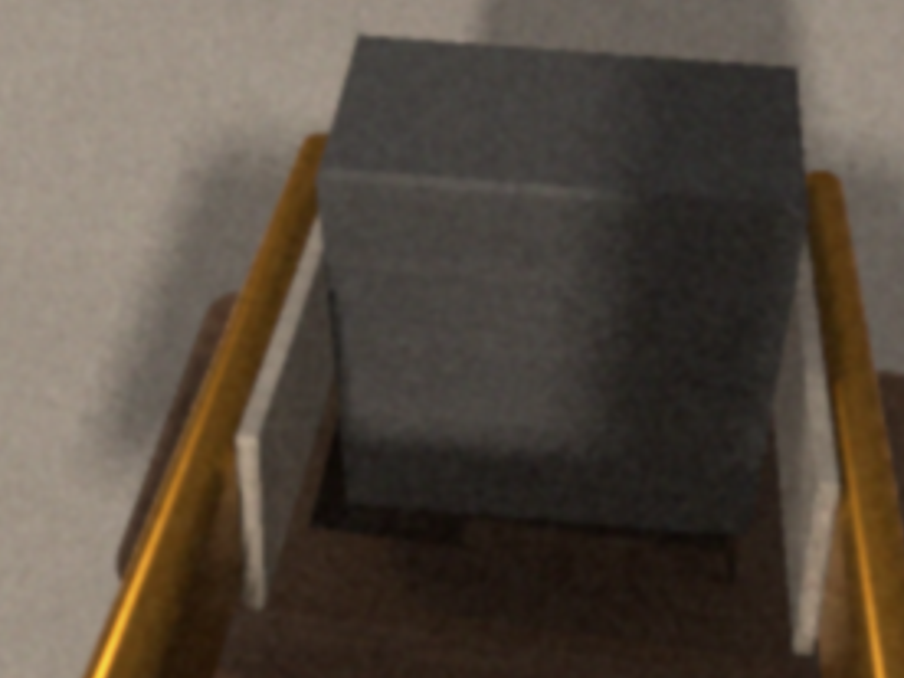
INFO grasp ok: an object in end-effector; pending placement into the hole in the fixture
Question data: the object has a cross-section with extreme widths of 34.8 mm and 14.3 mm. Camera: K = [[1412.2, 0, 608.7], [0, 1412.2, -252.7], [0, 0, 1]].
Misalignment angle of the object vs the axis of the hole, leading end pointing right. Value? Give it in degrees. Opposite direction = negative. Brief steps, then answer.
Leading end at (554,444)
30 mm back along its center line: (564,228)
If it were straight, that would be at (567,245)
The difference has a component of 4.2 px left
At about 12.66 px/mm, that's 4.2 / 12.66 = 0.3 mm
Its top leans asin(0.3 / 30) = 1° that way, so its leading end points right
Answer: +1
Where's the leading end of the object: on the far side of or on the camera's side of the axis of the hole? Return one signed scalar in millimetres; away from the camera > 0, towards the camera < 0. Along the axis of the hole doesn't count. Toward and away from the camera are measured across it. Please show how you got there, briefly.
Leading end at (554,444), hole at (533,459)
Gap along the axis ≈ 2.1 mm
Pushed straight in, it lands at (554,456)
Its miss has a component of 4.6 px away from the camera
Scale that way ≈ 10.85 px/mm
Offset = 4.6 / 10.85 = 0.4 mm
Answer: +0.4
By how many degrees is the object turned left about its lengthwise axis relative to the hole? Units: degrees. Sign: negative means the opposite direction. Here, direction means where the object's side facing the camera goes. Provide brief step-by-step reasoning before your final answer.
Across its leading end, its midline runs from (370,429) to (740,459)
Matched to the hole, that would run from (372,421) to (740,467)
So it's rolled about 3° right
Answer: -3
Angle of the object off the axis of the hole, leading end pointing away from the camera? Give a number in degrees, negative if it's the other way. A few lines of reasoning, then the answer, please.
Leading end at (554,444)
30 mm back along its center line: (564,228)
If it were straight, that would be at (567,245)
The difference has a component of 17.0 px away from the camera
At about 10.98 px/mm, that's 17.0 / 10.98 = 1.5 mm
Its top leans asin(1.5 / 30) = 3° that way, so its leading end points towards the camera
Answer: -3
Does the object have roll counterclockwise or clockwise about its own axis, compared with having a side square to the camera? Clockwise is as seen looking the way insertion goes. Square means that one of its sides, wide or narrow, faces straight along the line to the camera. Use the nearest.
Clockwise
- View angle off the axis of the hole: 27°
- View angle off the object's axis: 31°
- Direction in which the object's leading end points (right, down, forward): [-0.05, 0.84, 0.54]
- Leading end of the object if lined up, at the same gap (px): (534,447)
